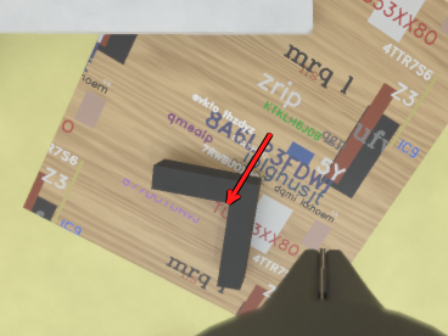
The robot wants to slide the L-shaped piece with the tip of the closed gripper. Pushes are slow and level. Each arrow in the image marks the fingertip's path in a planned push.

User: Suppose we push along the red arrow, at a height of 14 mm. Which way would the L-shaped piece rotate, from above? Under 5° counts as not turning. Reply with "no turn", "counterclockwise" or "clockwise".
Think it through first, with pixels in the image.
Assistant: The push goes from [269, 135] to [229, 202].
In the image, it goes mostly down.
The center of mass is at [222, 212].
The push's line passes through the center of mass.
Pushing down, through the center of mass, slides it with almost no turn.
Answer: no turn
